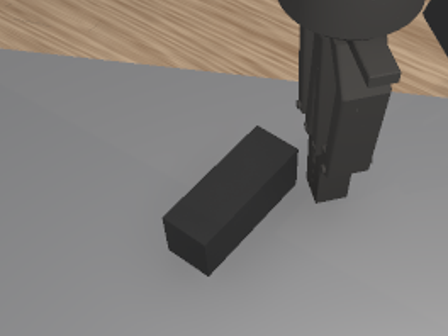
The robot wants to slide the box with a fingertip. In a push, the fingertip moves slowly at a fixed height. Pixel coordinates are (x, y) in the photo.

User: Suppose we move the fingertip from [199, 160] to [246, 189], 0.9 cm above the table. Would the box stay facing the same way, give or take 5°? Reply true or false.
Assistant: false
